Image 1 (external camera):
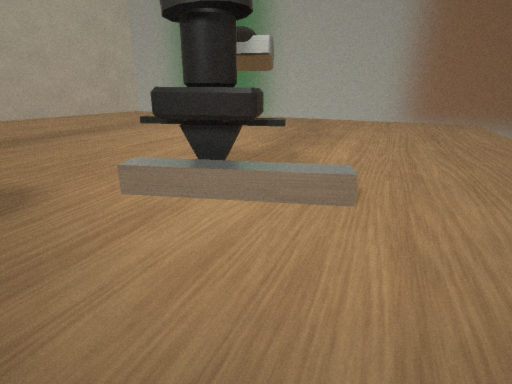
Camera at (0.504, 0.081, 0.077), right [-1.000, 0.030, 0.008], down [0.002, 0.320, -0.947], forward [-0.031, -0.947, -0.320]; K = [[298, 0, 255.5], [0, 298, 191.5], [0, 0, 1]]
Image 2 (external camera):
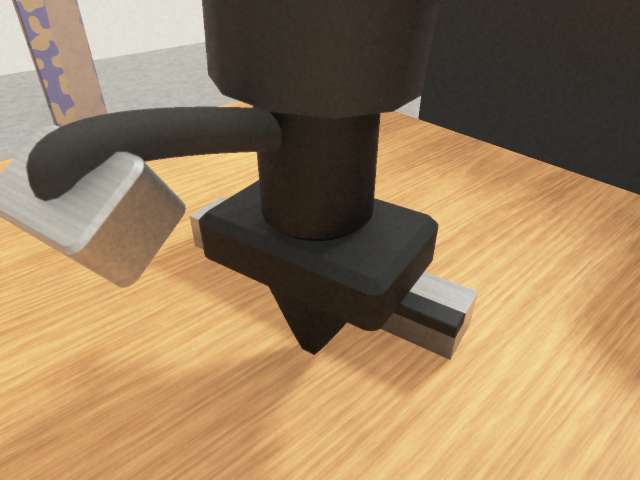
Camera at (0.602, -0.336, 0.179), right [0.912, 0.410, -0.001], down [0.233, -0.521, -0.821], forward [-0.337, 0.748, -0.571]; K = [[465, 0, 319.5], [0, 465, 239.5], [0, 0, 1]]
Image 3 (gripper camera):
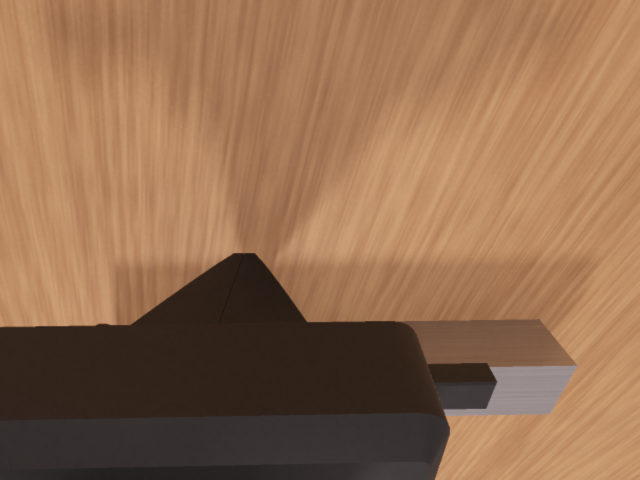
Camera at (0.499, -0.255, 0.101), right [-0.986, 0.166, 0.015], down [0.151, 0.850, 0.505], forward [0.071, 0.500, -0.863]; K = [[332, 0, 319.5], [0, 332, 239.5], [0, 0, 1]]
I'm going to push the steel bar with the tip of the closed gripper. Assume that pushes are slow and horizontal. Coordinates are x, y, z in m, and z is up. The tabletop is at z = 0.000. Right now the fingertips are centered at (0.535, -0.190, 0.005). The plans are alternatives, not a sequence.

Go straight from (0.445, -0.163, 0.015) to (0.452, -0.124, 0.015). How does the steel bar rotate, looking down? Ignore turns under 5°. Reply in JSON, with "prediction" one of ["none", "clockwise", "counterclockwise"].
{"prediction": "clockwise"}

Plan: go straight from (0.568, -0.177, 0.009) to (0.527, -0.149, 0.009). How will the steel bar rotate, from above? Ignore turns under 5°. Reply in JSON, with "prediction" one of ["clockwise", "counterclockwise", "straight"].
{"prediction": "counterclockwise"}

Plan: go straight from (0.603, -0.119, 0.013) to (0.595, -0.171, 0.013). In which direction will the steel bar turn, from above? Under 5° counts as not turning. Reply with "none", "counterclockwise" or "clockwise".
clockwise
